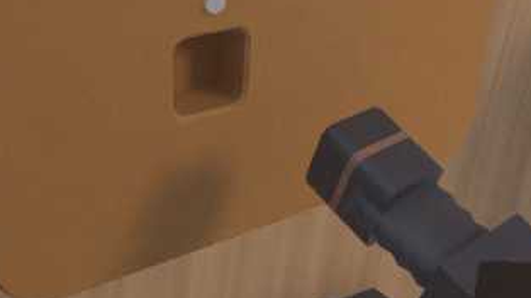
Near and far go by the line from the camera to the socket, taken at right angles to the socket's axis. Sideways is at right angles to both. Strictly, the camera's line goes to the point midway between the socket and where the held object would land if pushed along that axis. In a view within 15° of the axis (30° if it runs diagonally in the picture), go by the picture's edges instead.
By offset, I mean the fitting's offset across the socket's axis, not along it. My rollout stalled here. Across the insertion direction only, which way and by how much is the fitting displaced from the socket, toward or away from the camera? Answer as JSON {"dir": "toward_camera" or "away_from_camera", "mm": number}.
{"dir": "away_from_camera", "mm": 7.2}

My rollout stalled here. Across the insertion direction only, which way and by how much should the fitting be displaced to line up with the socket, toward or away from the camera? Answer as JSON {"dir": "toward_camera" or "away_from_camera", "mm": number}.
{"dir": "toward_camera", "mm": 7.2}

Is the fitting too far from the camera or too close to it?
Too far from the camera, by 7.2 mm.

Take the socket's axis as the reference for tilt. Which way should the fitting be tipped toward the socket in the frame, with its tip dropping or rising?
dropping

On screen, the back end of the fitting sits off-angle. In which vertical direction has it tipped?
Down

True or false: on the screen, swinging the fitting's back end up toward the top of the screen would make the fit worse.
False

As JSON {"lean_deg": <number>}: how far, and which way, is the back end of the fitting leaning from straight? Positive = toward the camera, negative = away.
{"lean_deg": -19}
